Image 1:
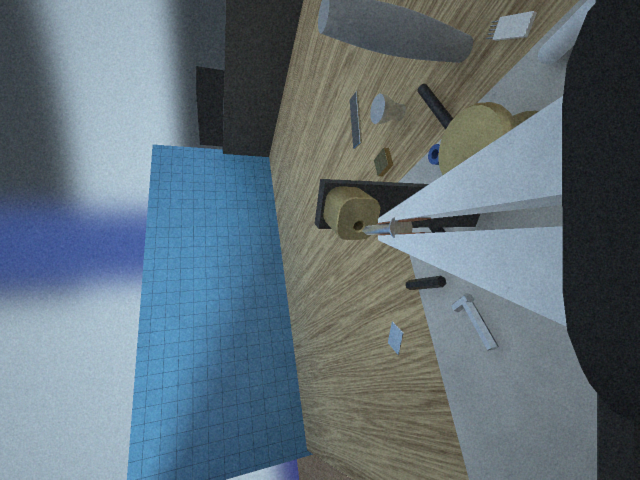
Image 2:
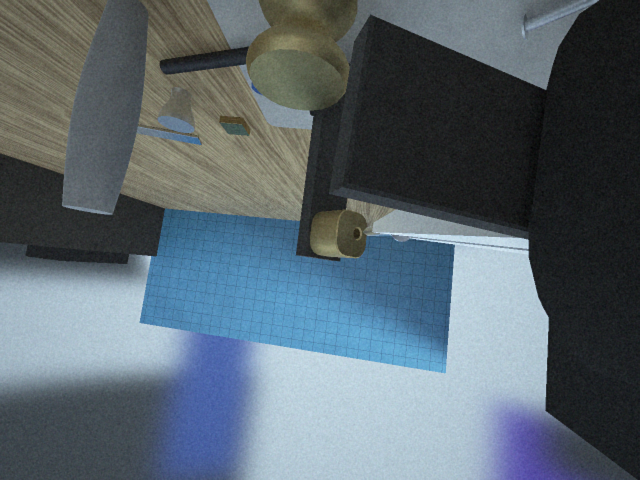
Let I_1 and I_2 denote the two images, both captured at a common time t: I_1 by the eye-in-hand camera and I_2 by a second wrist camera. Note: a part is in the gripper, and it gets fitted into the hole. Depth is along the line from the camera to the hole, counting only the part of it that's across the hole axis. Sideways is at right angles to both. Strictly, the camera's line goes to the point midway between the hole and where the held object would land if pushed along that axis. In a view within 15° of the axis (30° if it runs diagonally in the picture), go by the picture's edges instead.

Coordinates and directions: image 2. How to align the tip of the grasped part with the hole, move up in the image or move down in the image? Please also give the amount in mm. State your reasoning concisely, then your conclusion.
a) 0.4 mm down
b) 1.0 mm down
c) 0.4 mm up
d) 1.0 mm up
Tip at [363, 231], hole at [357, 233]
Gap along the axis ≈ 2.7 mm
Pushed straight in, it lands at [359, 231]
Its miss has a component of 1.6 px up in the image
Scale that way ≈ 1.66 px/mm
Offset = 1.6 / 1.66 = 1.0 mm
Answer: b

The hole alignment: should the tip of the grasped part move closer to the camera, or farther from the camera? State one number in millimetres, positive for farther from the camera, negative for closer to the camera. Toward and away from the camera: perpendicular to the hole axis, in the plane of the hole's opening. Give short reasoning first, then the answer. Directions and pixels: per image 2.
Image 2: tip at [363, 231], hole at [357, 233]
Image 1: tip at [362, 230], hole at [359, 226]
Let g be the gap along the axis, d the offset away from image 2's camera, and s the offset downward in image 2
s ≈ -1.0 mm
In image 2 it looks 3.3 mm out along the axis: 0.77 g + 0.64 d = 3.3
In image 1 it looks 0.5 mm across the axis (down is positive): 0.67 d + 0.74 s = 0.5
Solving: g = 2.7 mm, d = 1.9 mm
Answer: -1.9

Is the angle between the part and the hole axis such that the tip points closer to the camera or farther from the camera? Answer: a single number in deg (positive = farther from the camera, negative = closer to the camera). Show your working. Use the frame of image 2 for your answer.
Tip at [363, 231]
10 mm back along its center line: [370, 231]
If it were straight, that would be at [377, 231]
The difference has a component of 4.7 px closer to the camera
At about 1.07 px/mm, that's 4.7 / 1.07 = 4.4 mm
Its rear end leans asin(4.4 / 10) = 26° that way, so its tip points farther from the camera
Answer: 26

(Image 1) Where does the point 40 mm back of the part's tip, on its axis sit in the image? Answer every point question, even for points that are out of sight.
[398, 227]

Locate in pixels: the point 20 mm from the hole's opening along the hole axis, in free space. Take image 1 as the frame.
[374, 241]

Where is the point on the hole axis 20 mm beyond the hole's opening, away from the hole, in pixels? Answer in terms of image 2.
[386, 233]

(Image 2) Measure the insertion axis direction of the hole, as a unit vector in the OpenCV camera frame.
[-0.68, -0.01, 0.73]

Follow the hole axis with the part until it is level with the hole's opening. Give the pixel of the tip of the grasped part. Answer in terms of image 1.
[360, 229]
